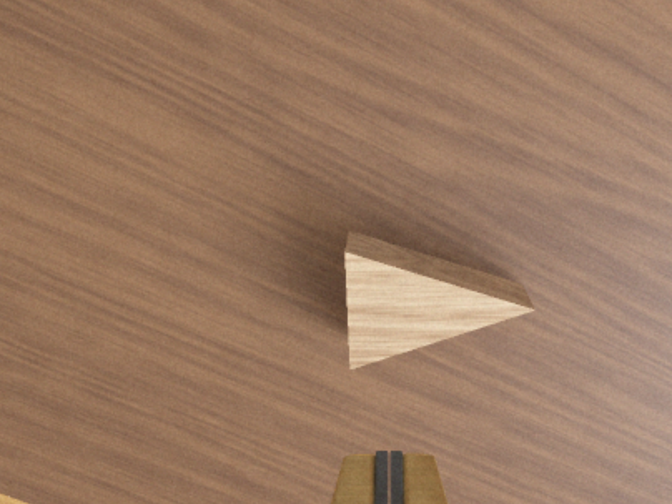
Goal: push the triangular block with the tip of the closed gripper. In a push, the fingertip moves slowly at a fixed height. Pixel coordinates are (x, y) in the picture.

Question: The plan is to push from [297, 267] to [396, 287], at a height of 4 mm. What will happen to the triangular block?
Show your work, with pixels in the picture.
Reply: In the picture, it goes mostly right.
The center of mass is at [409, 298]. Projected to the push's height, it's at [408, 289].
The push's line passes through the center of mass.
Pushing right, through the center of mass, slides it with almost no turn.
Answer: It slides along with almost no turn.
